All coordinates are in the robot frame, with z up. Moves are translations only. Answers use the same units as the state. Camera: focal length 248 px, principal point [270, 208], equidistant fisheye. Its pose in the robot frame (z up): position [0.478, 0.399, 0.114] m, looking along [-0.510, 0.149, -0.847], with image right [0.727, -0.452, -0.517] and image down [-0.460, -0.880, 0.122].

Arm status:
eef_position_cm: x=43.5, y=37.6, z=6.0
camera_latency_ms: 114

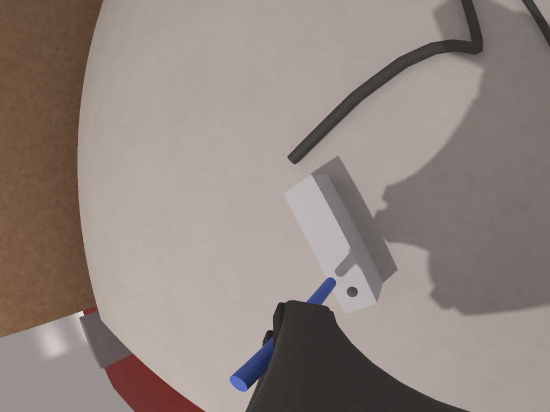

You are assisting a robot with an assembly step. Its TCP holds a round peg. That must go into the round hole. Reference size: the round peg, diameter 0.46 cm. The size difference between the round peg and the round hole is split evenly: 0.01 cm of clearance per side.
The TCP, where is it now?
x=43.5, y=37.6, z=6.0
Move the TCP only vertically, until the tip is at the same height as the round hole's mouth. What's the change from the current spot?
x=0.0, y=0.0, z=-0.7
